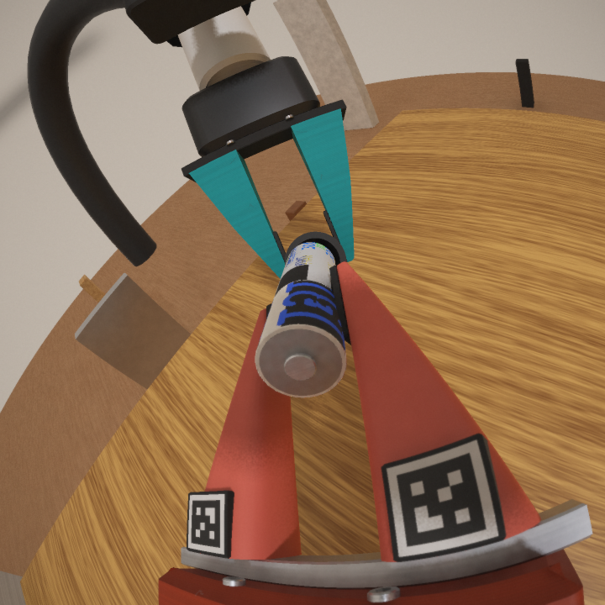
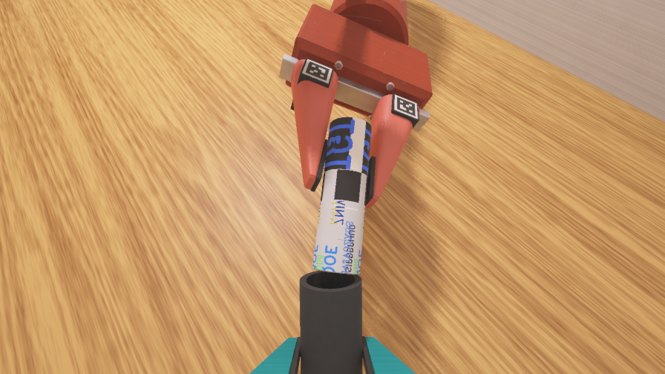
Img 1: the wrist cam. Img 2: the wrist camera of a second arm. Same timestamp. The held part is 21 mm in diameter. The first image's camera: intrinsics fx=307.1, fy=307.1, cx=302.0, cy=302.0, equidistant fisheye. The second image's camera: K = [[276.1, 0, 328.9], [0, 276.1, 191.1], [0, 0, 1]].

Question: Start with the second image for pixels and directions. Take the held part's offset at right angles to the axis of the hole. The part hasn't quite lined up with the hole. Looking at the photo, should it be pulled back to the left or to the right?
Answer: It should be pulled back to the left.
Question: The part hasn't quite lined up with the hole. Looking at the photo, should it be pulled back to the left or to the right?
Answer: It should be pulled back to the left.
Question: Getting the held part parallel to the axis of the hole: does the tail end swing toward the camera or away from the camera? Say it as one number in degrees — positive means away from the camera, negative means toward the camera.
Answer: -15.3
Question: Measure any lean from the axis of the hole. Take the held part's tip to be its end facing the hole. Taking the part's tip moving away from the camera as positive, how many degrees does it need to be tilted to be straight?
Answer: 15.3°
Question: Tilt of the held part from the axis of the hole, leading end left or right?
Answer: left
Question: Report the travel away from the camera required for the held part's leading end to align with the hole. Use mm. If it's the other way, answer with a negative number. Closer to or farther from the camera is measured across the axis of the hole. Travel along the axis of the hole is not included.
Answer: -0.4
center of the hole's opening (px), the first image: [315, 262]
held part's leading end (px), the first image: [311, 265]
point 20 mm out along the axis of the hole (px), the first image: [315, 263]
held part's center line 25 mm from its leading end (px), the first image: [308, 288]
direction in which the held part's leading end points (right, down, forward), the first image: [0.06, -0.43, 0.90]
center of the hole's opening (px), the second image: [330, 279]
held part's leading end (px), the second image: [335, 271]
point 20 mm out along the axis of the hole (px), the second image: [330, 234]
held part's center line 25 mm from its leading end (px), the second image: [341, 215]
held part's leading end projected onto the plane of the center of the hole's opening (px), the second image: [335, 279]
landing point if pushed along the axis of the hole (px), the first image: [311, 265]
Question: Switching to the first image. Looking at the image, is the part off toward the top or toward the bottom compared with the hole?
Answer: It's off toward the bottom of the image.
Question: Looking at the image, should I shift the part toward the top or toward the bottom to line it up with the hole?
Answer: Shift it toward the top of the image.
